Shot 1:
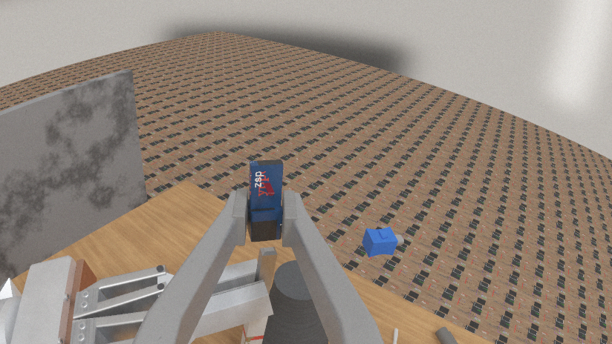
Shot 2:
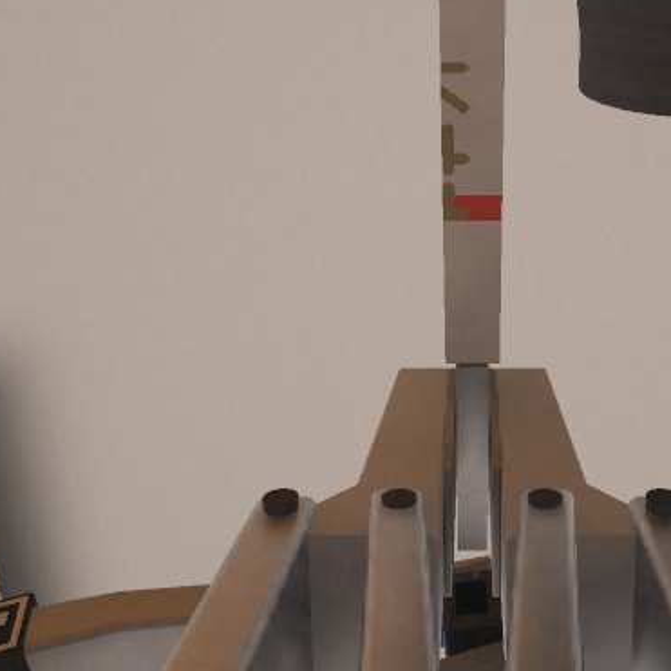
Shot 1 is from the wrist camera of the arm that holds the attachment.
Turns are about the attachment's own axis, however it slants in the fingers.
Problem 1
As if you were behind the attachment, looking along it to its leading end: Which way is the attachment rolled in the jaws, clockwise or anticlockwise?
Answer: anticlockwise

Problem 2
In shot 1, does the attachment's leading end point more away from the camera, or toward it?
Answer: away

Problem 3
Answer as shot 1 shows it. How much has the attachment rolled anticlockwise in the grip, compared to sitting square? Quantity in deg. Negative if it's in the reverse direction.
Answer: 13
